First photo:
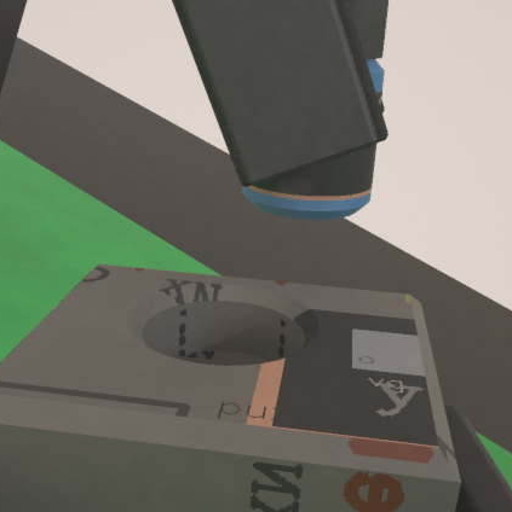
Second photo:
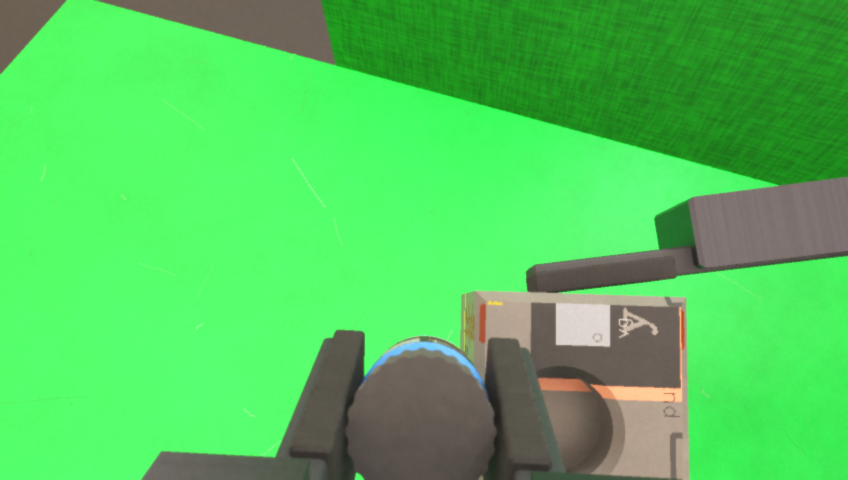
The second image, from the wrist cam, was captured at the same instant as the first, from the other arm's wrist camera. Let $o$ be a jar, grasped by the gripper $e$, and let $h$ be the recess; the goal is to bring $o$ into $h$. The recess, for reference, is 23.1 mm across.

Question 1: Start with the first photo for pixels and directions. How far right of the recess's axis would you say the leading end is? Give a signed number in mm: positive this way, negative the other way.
11

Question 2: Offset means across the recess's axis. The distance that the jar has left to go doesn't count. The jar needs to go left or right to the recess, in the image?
Left
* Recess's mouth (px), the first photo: [224, 319]
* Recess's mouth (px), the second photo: [562, 429]
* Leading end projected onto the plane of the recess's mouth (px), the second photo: [424, 383]
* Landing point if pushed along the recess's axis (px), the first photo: [301, 257]
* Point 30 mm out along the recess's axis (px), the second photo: [603, 469]
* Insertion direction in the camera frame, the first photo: [-0.05, 0.92, 0.38]
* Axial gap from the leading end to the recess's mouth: 10 mm
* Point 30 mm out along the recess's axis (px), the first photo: [233, 103]
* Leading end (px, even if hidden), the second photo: [424, 390]
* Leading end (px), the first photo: [305, 205]

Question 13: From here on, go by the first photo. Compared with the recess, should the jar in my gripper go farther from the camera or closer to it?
It should go closer to the camera.

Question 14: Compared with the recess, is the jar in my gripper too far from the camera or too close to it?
It's too far from the camera.
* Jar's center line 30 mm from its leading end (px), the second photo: [421, 420]
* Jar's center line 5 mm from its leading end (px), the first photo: [307, 176]
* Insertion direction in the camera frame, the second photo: [0.01, 0.11, 0.99]
